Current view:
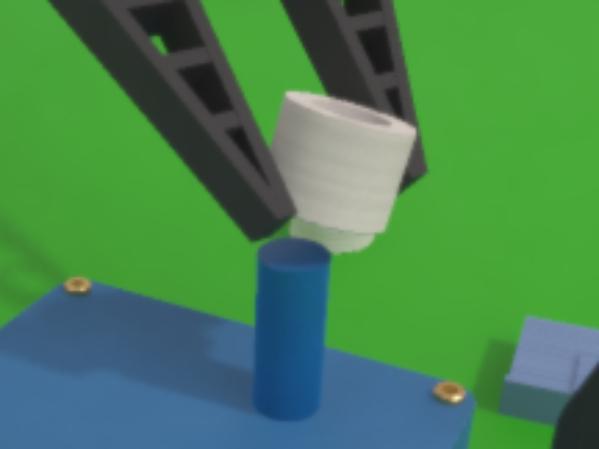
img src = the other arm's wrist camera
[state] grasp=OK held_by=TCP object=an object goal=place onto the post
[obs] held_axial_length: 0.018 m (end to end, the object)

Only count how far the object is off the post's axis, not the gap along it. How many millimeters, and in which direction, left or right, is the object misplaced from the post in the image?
4.4 mm, right
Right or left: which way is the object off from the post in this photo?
It's off to the right.
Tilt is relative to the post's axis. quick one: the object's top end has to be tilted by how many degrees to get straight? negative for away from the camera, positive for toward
+12°
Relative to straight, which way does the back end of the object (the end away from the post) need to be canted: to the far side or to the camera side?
Camera side
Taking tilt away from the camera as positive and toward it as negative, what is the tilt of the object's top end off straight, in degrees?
+12°
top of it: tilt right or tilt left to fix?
left
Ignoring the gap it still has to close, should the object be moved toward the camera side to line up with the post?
Yes
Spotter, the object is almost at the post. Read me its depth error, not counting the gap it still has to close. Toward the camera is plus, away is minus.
-3.9 mm
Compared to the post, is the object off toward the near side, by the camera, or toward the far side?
Toward the far side, 3.9 mm.
